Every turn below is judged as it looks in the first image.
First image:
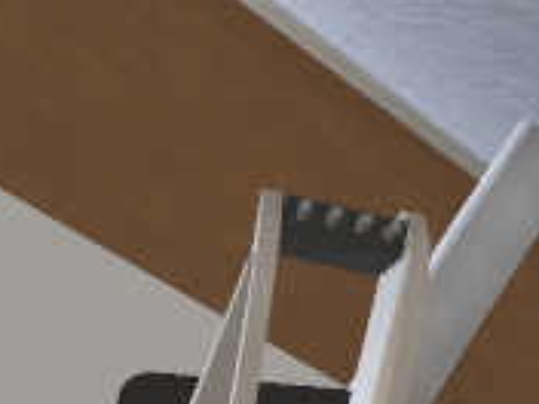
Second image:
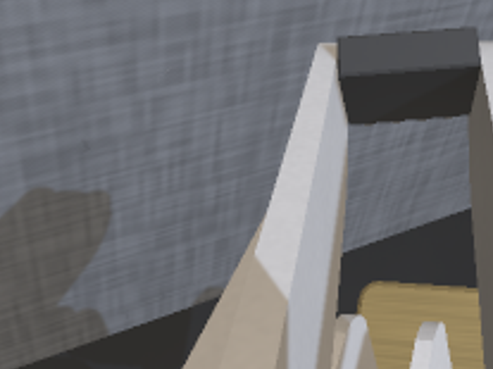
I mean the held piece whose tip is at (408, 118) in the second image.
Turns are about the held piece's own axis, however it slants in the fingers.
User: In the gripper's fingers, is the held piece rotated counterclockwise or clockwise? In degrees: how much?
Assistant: 4° clockwise
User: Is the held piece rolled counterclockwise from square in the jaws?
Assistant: No
